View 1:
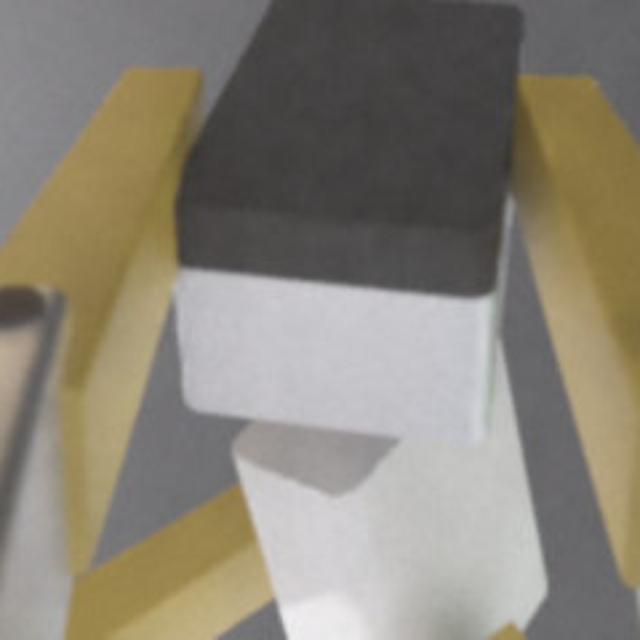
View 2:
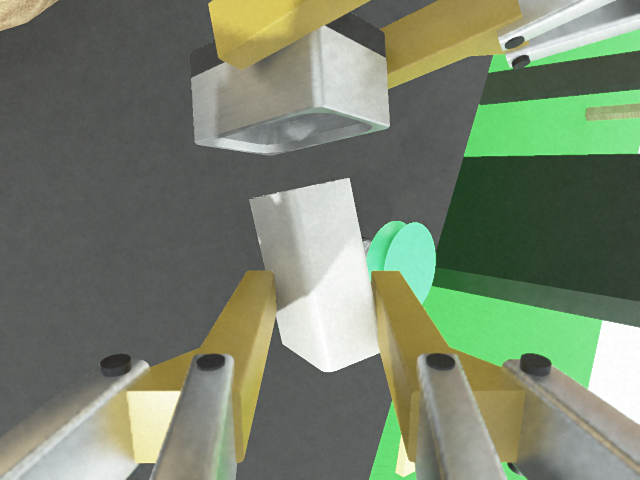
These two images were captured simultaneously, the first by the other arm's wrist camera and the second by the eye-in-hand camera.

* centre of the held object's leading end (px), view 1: [369, 380]
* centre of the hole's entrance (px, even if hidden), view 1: [369, 279]
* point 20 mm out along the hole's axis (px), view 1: [370, 416]
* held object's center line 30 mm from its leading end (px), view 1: [416, 574]
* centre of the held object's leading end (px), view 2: [295, 189]
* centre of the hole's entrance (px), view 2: [290, 136]
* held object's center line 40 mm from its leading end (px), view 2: [326, 335]
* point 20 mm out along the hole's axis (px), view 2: [294, 213]
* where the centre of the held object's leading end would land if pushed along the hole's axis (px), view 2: [292, 135]
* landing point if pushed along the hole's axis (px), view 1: [368, 283]
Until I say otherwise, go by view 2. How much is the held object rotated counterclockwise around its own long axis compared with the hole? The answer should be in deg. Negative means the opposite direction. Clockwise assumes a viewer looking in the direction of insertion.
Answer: +26.3
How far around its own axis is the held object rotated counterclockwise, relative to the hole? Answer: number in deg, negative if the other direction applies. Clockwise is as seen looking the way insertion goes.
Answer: +26.3
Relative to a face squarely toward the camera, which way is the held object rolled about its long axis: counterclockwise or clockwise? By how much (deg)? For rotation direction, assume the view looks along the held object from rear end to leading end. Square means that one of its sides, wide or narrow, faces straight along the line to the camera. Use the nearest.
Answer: clockwise, 22.0°
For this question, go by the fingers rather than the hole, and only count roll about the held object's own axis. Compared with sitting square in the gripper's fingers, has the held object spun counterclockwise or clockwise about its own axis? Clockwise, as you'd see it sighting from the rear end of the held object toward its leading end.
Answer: clockwise
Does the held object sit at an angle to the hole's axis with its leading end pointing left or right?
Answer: left
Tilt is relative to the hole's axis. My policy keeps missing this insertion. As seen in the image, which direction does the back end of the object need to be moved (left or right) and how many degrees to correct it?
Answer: Left, 9.0 degrees
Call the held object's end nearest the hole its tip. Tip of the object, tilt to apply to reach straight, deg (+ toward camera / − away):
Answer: -6.9°
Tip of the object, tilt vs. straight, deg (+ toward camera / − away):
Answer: 6.9°
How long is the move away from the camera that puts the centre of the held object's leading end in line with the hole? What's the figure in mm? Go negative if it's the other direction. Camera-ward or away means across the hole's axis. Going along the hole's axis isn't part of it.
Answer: 0
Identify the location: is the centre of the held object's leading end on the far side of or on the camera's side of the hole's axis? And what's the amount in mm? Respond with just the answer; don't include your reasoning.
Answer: 0 mm
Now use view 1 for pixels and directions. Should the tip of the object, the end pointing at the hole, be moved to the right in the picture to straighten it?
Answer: Yes
